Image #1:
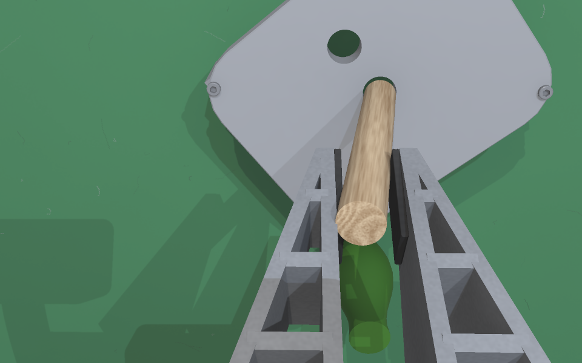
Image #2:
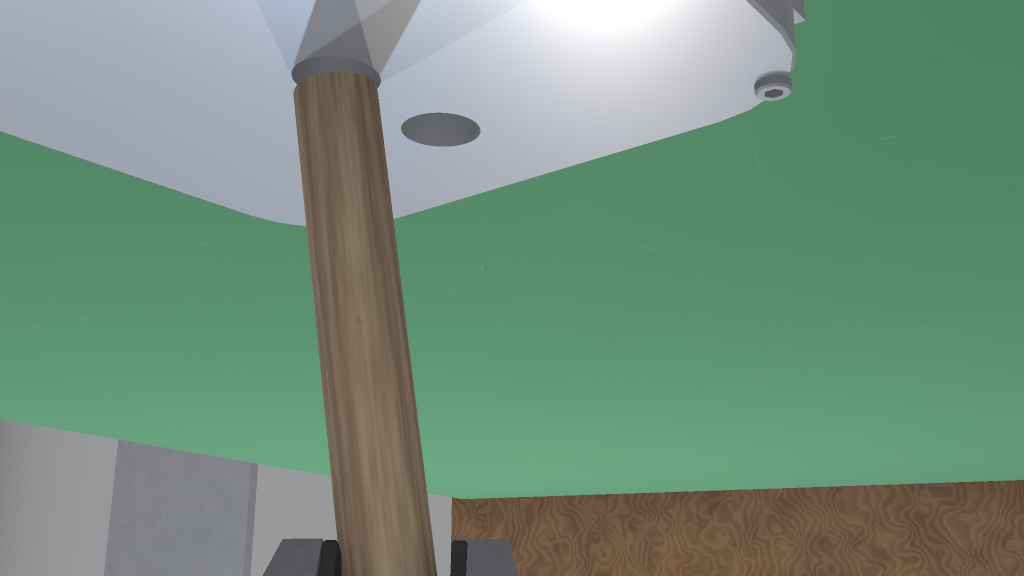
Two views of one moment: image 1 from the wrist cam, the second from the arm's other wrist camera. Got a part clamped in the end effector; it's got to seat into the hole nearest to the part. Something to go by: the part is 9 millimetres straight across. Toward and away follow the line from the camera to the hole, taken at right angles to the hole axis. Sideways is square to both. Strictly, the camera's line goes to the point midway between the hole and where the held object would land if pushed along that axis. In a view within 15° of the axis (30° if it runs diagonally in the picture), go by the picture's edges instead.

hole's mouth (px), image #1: (379, 92)
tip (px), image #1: (380, 95)
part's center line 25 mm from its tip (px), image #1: (375, 125)
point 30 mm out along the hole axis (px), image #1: (392, 130)
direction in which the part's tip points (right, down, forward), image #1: [0.17, -0.43, 0.89]
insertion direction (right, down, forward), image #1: [0.02, -0.45, 0.89]
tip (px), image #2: (335, 92)
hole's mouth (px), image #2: (336, 78)
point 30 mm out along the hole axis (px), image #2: (322, 347)
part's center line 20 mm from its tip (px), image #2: (355, 267)
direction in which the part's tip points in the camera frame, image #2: [-0.14, -0.95, 0.26]
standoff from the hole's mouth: 1.8 mm
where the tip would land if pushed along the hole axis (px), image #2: (336, 77)
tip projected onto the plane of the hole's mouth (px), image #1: (379, 93)
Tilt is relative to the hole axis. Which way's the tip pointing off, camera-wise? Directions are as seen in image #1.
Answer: Away from the camera.
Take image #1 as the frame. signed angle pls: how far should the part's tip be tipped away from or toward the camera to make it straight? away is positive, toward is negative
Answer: -3.4°
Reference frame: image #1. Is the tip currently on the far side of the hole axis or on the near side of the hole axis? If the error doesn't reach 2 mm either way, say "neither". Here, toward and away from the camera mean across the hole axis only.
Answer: neither
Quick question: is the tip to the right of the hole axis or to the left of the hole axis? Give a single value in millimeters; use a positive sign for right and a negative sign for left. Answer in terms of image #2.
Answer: 0.0
